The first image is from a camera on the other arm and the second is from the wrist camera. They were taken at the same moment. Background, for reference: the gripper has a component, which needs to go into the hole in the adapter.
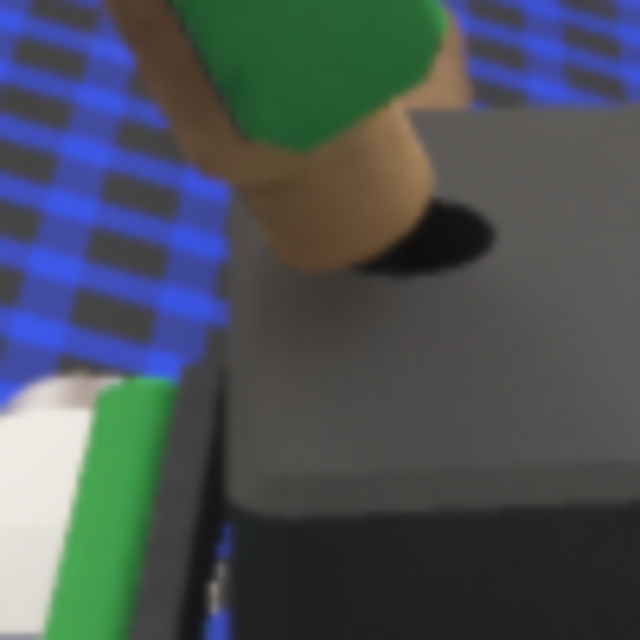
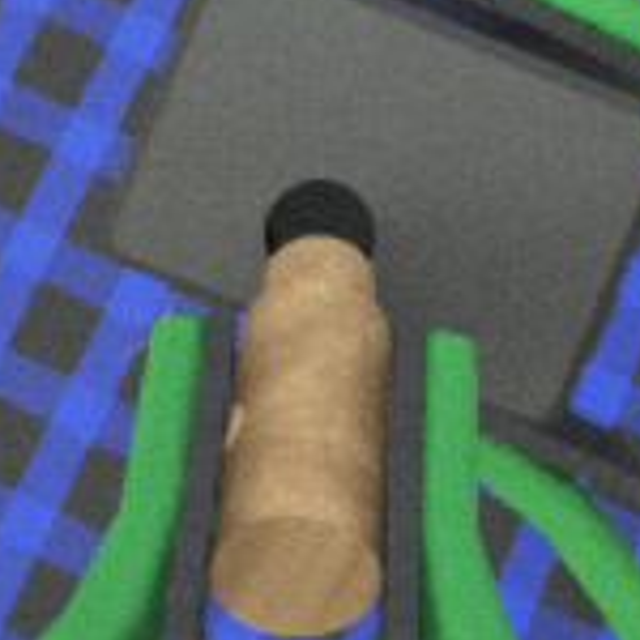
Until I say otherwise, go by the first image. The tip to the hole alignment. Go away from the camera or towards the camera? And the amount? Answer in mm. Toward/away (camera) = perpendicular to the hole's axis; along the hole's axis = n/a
1 mm away
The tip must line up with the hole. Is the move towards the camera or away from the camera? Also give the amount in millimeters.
1 mm away
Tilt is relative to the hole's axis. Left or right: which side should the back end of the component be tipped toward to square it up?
Right
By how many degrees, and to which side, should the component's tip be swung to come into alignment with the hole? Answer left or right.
23 degrees, left
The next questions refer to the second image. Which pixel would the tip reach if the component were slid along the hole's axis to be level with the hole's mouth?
(321, 269)
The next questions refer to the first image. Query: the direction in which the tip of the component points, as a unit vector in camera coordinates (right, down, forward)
[0.34, 0.82, 0.45]
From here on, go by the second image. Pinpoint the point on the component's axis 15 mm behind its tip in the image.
(308, 426)
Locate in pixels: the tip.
(320, 276)
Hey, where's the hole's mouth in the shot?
(319, 234)
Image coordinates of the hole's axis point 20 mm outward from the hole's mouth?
(303, 316)
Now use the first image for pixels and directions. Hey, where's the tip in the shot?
(352, 212)
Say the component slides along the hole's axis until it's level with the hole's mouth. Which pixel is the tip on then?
(352, 248)
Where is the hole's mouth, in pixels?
(404, 235)
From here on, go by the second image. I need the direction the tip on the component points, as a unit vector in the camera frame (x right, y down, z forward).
[0.01, -0.49, 0.87]
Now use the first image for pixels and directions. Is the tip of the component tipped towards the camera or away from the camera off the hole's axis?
away
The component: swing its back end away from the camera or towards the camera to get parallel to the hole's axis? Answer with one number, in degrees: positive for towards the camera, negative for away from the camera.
-11
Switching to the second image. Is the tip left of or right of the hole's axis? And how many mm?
1 mm right
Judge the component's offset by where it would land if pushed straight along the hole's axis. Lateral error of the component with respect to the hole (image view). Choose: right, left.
Right
